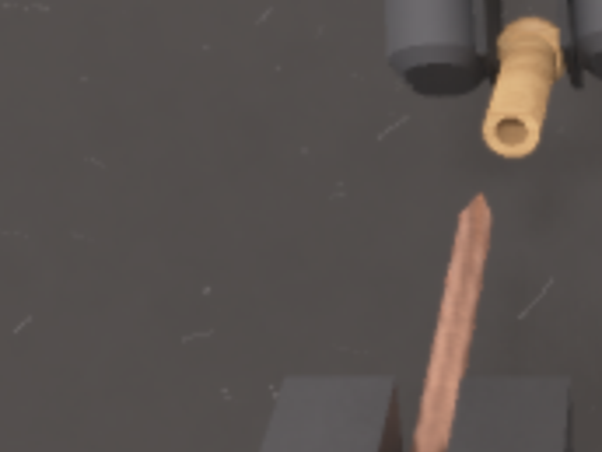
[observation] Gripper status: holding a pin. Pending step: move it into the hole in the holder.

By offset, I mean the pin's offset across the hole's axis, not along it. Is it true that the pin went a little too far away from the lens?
Yes
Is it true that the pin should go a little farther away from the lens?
No
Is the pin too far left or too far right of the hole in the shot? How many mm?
Left, 1 mm
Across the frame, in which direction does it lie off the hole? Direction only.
left
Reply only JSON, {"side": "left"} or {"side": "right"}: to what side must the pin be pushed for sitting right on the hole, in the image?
{"side": "right"}
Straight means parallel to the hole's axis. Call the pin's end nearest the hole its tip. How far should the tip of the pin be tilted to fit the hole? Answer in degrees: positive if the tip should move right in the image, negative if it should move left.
+3°
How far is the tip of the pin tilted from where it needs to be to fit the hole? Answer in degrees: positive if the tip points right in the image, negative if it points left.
-3°
